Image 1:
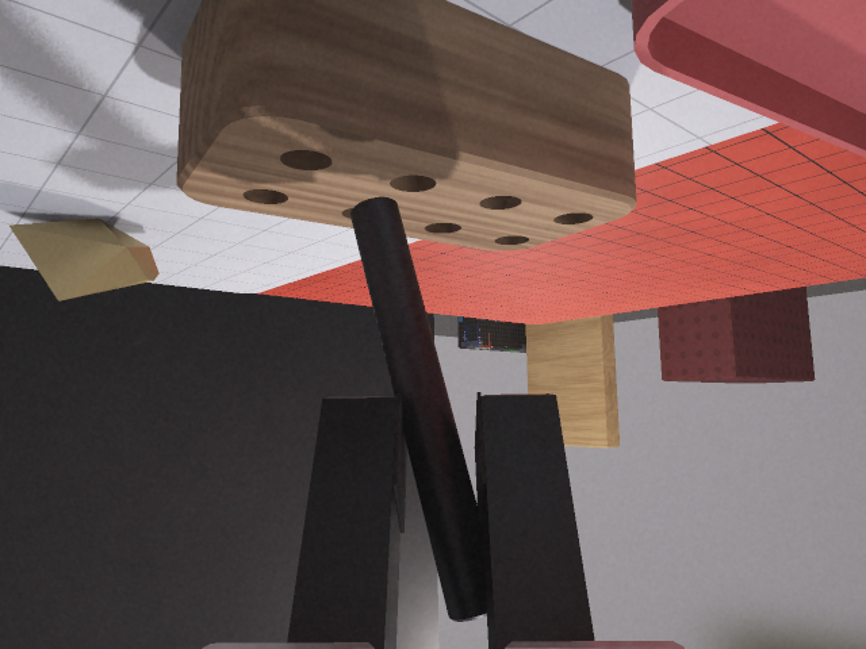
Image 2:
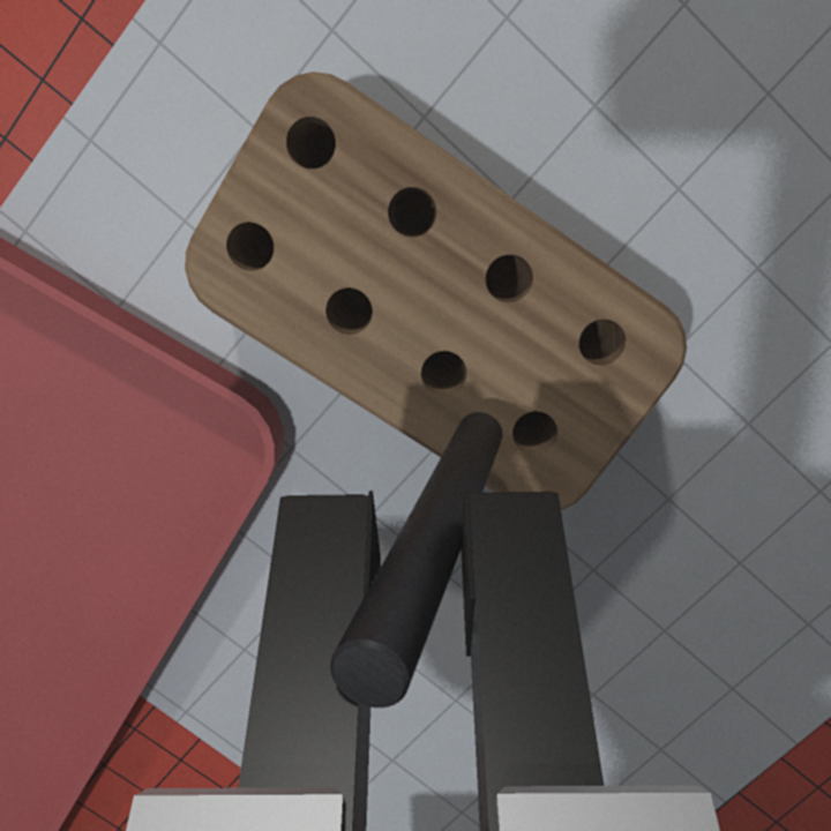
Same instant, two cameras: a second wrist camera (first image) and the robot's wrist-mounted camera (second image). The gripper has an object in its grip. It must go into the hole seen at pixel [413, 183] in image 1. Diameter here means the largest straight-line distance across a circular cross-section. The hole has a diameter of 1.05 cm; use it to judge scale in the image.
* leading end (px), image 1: [373, 207]
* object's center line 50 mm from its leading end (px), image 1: [434, 446]
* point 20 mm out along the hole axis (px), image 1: [414, 270]
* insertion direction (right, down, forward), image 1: [-0.01, -0.99, 0.13]
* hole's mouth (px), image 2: [443, 373]
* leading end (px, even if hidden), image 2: [480, 432]
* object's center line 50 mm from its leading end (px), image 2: [426, 549]
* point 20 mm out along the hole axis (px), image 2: [446, 394]
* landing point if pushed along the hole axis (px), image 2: [477, 421]
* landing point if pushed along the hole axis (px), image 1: [373, 165]

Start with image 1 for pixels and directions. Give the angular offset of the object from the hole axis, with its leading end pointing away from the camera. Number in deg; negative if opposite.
6.0

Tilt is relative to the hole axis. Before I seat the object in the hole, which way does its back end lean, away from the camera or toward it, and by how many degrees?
Toward the camera, by 6.0 degrees.

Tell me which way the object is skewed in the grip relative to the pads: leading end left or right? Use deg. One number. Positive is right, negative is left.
-13.8

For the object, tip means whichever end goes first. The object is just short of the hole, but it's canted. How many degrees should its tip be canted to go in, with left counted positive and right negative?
-13.4°

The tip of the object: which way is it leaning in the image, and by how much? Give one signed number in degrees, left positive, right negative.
13.4°

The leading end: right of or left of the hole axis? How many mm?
left, 8.6 mm

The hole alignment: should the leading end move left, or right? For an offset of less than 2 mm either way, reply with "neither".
right

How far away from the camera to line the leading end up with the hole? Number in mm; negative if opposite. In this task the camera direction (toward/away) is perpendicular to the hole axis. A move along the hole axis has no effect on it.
10.7

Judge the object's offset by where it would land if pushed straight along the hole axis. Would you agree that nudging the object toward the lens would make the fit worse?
Yes

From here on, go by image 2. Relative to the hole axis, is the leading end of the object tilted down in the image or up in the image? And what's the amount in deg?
up, 5.0°

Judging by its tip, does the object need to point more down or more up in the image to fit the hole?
down
